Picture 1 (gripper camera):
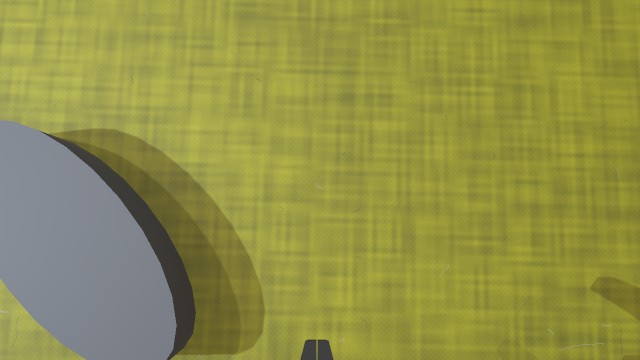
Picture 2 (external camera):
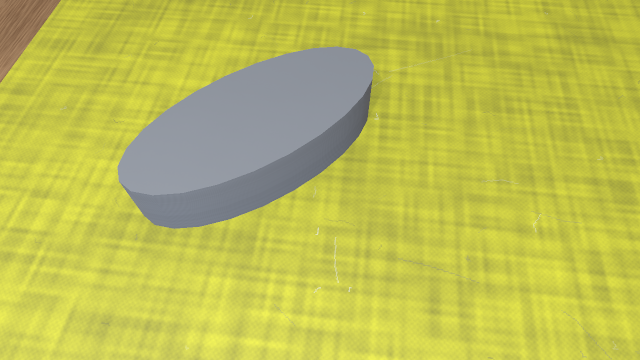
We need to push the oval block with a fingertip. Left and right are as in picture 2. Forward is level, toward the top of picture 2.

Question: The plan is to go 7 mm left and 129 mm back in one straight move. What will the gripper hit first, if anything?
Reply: Nothing
